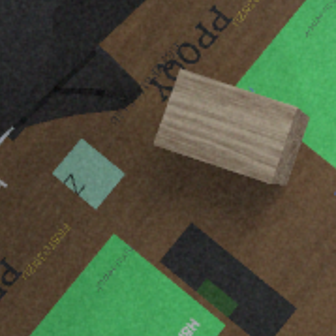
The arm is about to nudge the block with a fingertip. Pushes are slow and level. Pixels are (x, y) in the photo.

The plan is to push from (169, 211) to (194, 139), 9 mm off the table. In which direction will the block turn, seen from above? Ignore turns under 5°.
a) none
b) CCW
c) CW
c
